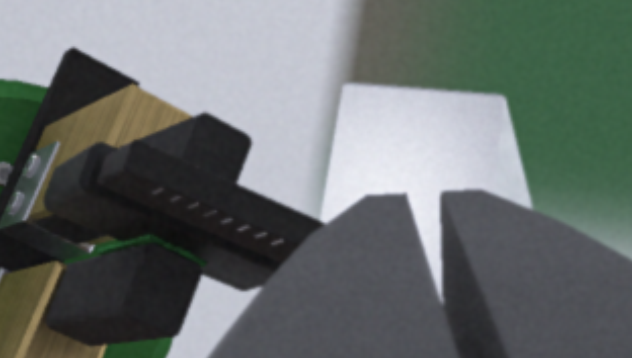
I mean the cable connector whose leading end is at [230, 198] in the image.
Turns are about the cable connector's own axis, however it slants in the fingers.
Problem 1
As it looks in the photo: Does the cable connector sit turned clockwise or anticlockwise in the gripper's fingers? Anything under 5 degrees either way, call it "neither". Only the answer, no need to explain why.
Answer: neither
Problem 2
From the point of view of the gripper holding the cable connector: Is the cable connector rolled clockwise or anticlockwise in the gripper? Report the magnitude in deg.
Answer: 3 degrees clockwise
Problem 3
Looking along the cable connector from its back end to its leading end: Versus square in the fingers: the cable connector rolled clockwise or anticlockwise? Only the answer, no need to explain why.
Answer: clockwise
